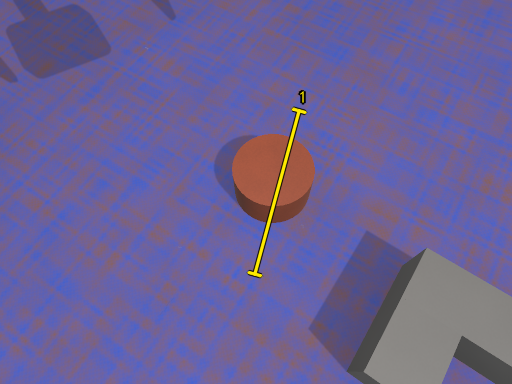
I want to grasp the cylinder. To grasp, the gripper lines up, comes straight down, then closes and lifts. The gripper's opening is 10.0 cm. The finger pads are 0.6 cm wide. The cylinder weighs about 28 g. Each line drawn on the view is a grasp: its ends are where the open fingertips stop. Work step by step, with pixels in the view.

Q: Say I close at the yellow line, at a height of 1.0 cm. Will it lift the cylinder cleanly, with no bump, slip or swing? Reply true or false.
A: Open fingertips: [254, 274] and [299, 110]
Way in: clear.
The fingers overlap it by 1.2 cm from their tips.
Width at the pads: 4.1 cm
Once gripped, the pads press on it about 10° from head-on.
Weight: about 28 g
Center of mass: [272, 178], 0.4 cm horizontally from the middle of where it's gripped
The pads can hold that.
Answer: true
